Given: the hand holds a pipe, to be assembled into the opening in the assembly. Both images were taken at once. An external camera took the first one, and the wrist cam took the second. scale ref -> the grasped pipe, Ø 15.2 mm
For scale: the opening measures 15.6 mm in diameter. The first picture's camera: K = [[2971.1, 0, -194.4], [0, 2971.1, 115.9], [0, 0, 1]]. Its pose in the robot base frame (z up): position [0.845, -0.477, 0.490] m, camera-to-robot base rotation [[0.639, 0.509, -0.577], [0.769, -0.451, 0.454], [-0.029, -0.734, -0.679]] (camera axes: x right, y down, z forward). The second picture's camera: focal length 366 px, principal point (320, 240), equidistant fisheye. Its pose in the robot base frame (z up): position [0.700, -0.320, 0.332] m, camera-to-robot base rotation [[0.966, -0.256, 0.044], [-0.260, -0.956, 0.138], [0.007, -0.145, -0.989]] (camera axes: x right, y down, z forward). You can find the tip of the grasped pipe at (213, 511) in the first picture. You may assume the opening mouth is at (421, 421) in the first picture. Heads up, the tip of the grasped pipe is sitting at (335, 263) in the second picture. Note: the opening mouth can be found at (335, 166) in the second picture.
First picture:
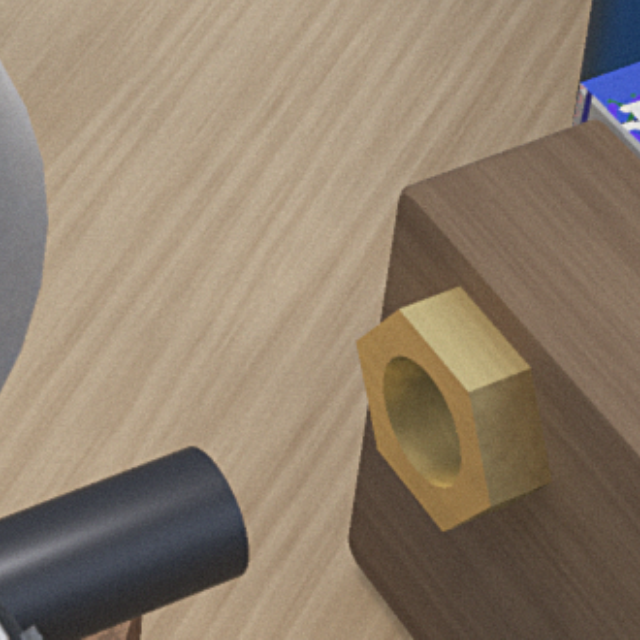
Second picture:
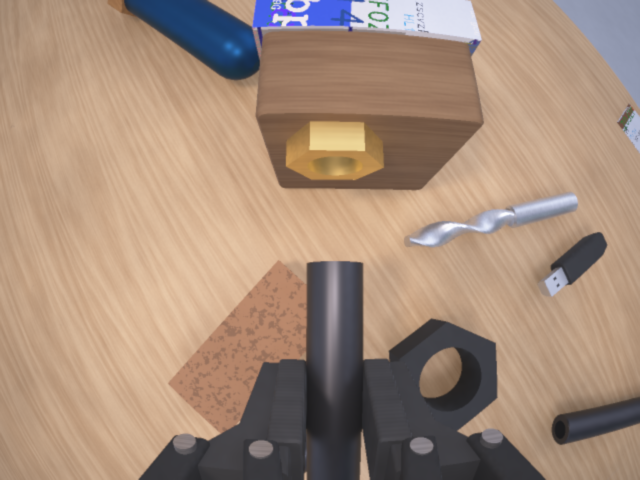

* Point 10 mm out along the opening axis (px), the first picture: (344, 451)
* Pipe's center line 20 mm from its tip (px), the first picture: (52, 574)
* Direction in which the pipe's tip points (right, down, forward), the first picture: [0.91, -0.30, 0.29]
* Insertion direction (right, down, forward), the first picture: [0.91, -0.30, 0.29]
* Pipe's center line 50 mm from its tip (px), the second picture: (333, 441)
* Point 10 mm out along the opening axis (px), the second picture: (335, 201)
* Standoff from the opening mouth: 27 mm
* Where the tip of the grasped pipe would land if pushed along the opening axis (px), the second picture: (334, 168)
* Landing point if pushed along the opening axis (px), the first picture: (419, 431)
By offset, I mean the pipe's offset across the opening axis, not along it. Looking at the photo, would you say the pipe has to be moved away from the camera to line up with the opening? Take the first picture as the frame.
No
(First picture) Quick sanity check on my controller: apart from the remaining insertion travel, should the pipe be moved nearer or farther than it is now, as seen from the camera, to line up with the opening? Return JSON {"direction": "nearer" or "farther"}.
{"direction": "nearer"}
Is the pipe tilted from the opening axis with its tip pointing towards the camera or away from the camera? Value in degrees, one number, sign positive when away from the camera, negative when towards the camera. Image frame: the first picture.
0
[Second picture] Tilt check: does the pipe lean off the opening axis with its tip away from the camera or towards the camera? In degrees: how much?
0°
